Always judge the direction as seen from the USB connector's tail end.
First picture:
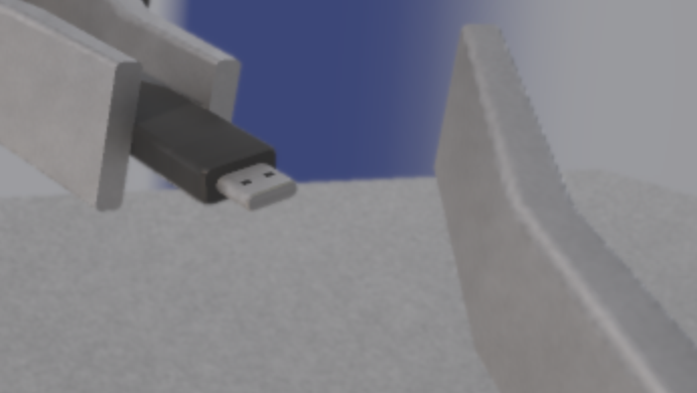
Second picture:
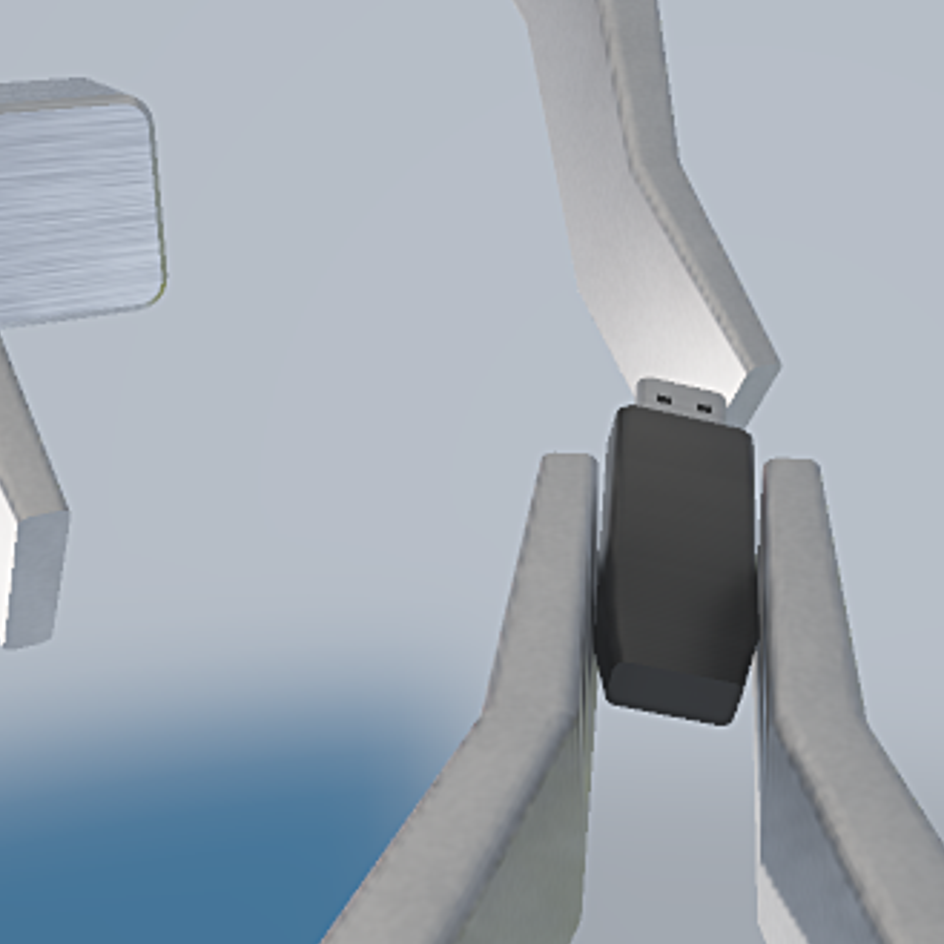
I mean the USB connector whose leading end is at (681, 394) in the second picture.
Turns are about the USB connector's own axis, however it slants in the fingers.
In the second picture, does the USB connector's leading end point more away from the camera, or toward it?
away
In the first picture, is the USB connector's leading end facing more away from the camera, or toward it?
toward
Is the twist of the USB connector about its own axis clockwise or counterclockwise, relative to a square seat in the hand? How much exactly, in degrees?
clockwise, 13°
